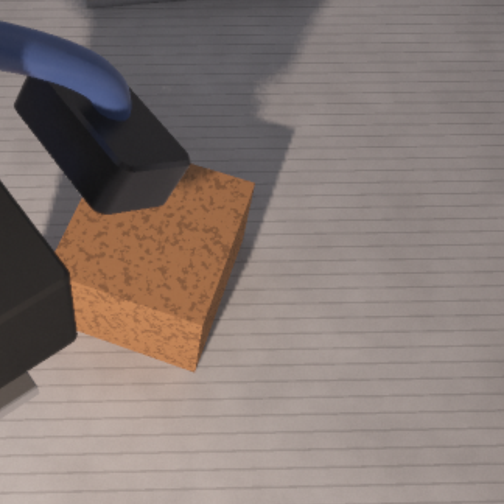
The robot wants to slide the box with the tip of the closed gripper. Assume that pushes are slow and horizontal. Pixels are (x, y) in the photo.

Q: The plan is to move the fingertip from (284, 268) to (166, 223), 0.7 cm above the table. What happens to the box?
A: It slides, and turns counterclockwise by about 40° (seen from above).

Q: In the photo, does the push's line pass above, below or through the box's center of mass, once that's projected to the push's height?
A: Above it

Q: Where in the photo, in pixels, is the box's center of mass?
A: (152, 254)

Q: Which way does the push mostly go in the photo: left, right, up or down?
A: left
